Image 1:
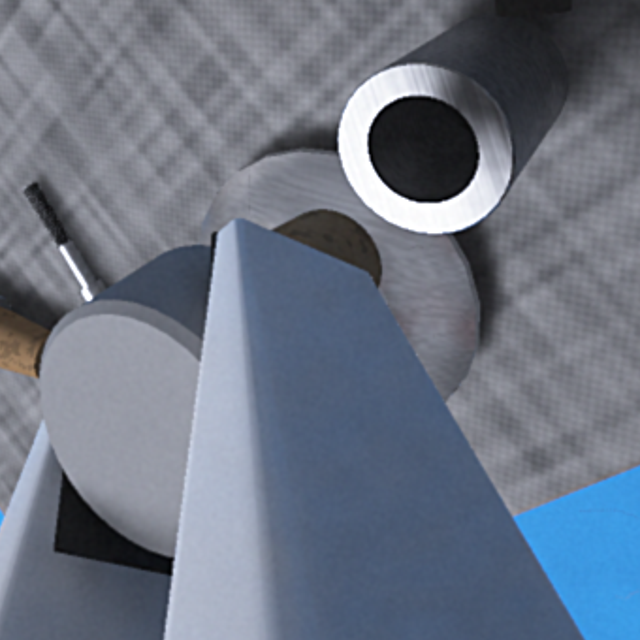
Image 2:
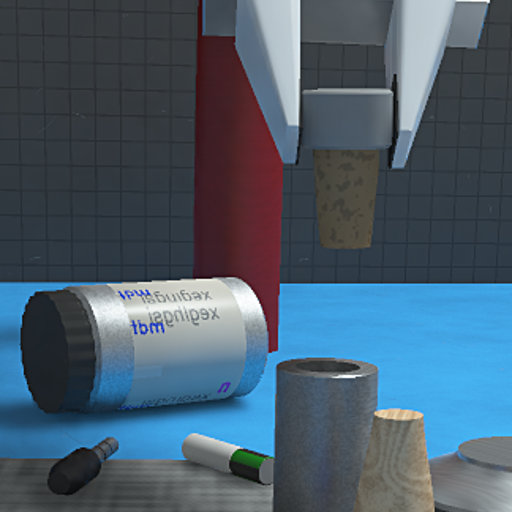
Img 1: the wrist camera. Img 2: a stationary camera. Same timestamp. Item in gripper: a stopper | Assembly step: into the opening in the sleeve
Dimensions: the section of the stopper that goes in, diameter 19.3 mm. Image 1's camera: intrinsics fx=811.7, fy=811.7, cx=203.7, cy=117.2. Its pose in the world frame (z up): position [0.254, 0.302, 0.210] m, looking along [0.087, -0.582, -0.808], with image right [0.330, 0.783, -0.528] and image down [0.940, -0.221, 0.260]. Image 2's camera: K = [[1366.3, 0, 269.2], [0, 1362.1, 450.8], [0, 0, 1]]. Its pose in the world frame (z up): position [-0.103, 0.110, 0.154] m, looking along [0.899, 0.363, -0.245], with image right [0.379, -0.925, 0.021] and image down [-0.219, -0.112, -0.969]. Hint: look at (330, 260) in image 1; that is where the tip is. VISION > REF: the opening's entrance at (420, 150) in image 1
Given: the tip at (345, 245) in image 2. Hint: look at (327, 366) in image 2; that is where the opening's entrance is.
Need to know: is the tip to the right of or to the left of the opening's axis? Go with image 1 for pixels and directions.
left

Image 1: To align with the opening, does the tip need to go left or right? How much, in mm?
right, 0.9 mm

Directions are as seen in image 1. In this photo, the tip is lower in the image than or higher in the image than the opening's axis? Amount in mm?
lower, 5.2 mm

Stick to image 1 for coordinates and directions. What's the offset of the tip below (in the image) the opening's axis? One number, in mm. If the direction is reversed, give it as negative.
+5.2

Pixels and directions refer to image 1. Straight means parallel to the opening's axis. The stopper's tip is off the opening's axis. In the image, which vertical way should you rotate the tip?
Up

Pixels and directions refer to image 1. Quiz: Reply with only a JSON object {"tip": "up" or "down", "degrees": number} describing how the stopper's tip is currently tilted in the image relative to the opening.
{"tip": "down", "degrees": 2.1}
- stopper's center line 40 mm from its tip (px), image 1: (170, 407)
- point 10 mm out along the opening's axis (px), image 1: (401, 168)
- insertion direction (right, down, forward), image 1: [0.53, -0.26, 0.81]
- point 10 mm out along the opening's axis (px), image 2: (328, 334)
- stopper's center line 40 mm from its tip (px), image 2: (346, 108)
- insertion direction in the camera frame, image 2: [-0.02, 0.97, 0.25]
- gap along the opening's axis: 36.5 mm
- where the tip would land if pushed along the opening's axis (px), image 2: (341, 365)
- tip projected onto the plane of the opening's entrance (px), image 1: (413, 177)
